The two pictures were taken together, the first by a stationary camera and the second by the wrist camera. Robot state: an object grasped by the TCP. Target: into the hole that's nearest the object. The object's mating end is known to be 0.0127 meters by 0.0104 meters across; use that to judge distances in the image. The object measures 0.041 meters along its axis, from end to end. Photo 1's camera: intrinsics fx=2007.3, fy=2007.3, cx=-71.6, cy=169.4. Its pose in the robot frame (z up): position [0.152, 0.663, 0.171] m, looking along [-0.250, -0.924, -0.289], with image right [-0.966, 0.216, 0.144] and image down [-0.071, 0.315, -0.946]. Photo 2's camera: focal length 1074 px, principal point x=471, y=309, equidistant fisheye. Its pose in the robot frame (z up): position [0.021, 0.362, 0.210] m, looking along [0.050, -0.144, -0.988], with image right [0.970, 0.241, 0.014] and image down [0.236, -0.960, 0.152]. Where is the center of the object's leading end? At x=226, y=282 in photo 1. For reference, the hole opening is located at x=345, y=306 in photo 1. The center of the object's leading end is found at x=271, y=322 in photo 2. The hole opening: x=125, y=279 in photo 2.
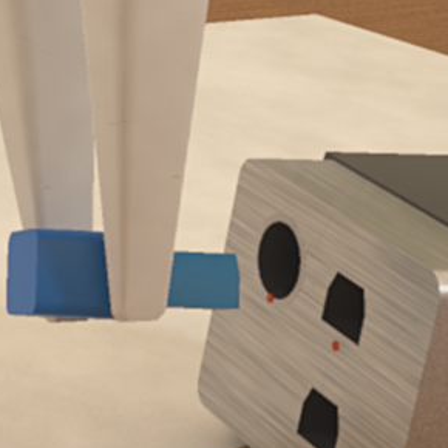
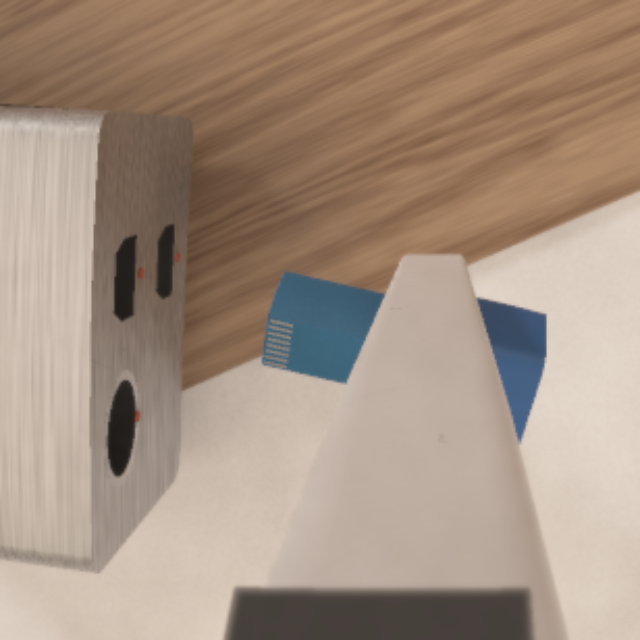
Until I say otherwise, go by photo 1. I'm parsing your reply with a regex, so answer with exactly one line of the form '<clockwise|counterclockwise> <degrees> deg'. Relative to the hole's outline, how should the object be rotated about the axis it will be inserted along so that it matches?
clockwise 23 deg
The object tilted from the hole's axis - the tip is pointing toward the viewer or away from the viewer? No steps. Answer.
Toward
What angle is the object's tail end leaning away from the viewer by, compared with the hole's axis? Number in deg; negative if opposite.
8
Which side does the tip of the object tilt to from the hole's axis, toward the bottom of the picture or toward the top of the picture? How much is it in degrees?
3° down
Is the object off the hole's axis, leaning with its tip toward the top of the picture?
No
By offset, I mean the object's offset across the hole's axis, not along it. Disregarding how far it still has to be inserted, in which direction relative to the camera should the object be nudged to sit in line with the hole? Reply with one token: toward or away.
toward
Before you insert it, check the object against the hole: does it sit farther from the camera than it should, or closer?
Farther
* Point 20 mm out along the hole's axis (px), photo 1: x=257, y=307
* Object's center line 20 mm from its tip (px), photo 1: x=128, y=277
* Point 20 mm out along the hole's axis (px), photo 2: x=246, y=288
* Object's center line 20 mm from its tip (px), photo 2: x=398, y=351
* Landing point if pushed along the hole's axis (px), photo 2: x=117, y=309
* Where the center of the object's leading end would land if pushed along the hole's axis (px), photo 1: x=336, y=281
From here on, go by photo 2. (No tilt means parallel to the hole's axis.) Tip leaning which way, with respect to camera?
Toward the camera.
